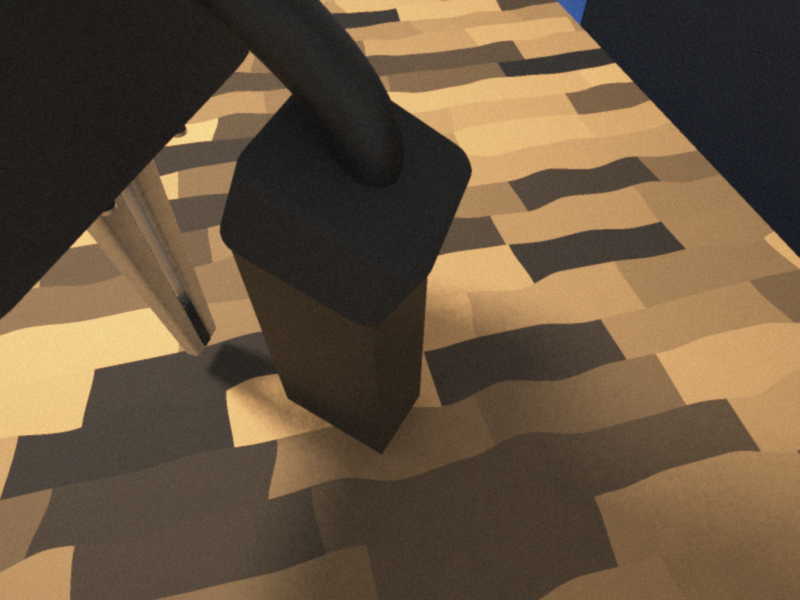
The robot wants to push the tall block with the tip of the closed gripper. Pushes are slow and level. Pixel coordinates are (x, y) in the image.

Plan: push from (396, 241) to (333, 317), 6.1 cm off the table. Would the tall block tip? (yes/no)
yes
